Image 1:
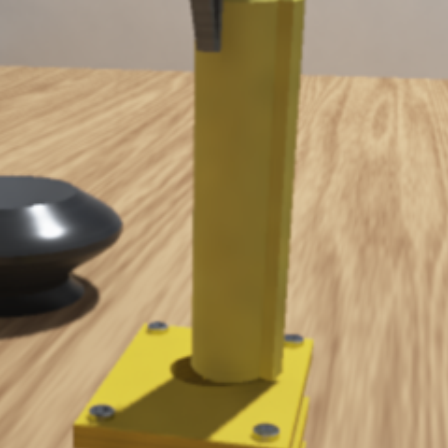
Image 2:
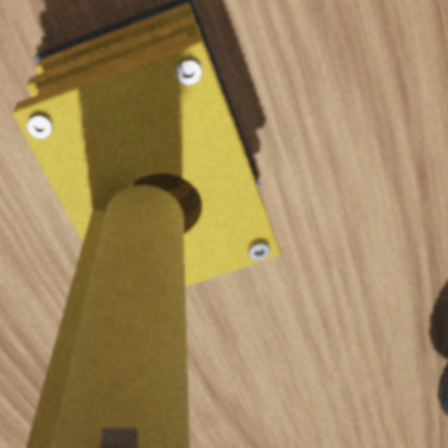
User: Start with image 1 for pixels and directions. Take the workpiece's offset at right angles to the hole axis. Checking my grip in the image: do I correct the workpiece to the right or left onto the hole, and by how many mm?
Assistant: Left, 5 mm
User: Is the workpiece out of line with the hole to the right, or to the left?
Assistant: right
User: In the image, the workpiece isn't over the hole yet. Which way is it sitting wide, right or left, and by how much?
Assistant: Right, 5 mm
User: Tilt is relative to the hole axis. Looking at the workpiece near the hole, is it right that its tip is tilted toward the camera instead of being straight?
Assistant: No
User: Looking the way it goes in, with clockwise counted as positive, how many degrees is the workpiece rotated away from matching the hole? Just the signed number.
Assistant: +21
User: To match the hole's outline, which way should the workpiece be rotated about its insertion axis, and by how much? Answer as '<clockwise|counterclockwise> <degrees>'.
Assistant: counterclockwise 21
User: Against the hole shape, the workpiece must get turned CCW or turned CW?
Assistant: CCW
